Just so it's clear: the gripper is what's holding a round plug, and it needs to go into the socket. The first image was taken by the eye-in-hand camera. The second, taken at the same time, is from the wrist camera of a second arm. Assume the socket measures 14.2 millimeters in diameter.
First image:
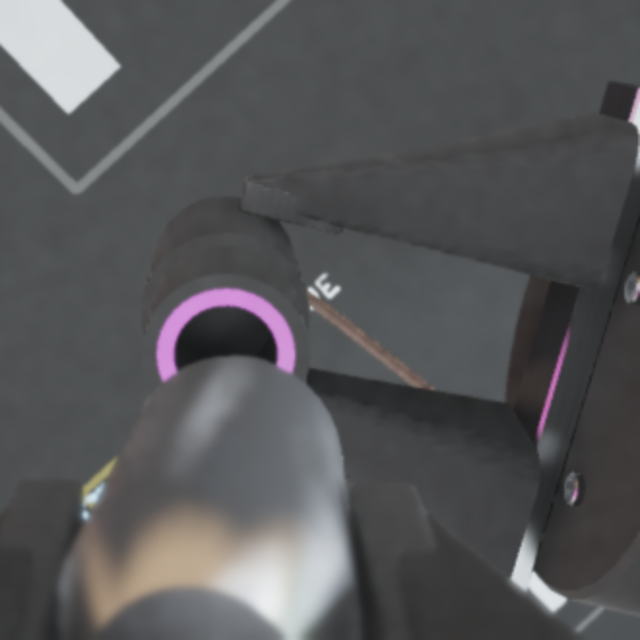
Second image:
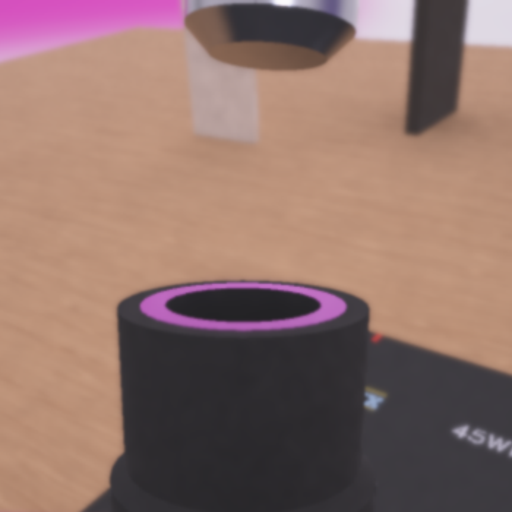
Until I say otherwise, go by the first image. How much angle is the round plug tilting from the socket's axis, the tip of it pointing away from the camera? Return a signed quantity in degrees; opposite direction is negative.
+5

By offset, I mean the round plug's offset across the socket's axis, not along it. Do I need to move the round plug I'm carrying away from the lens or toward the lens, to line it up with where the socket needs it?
I need to move it away from the lens.

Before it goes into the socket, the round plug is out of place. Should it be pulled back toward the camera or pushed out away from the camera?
Pushed out

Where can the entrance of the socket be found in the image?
x=225, y=355

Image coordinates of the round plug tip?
x=243, y=410

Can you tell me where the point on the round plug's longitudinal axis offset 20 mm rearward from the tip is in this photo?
x=230, y=486

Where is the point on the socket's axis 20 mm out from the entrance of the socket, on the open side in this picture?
x=227, y=420

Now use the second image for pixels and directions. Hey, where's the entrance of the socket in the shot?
x=243, y=303

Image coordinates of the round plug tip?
x=267, y=57

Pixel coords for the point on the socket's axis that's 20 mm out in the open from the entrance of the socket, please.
x=243, y=67

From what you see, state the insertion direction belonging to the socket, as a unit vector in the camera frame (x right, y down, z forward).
[0.00, 0.96, 0.29]

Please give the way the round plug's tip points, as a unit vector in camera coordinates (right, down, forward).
[-0.07, 0.98, 0.19]

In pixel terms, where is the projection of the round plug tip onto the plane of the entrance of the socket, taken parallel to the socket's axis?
x=264, y=307

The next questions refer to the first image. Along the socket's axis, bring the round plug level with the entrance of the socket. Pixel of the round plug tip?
x=239, y=344
